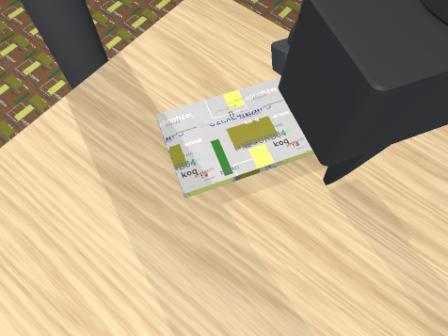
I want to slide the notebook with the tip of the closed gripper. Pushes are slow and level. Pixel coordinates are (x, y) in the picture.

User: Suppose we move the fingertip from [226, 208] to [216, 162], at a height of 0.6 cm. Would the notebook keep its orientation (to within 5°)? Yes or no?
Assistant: No

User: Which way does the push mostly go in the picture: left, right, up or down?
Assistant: up
